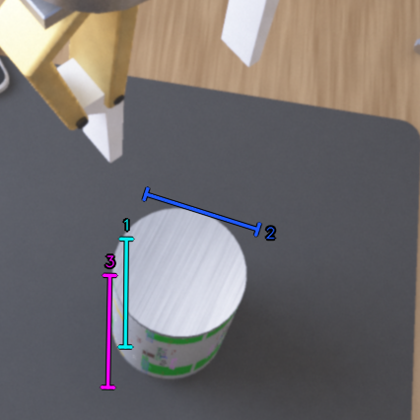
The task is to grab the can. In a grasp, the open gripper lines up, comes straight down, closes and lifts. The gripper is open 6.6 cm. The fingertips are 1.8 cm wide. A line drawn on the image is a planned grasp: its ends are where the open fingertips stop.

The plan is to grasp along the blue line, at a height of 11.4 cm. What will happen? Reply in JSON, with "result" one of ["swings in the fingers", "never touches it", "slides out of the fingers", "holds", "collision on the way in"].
{"result": "never touches it"}
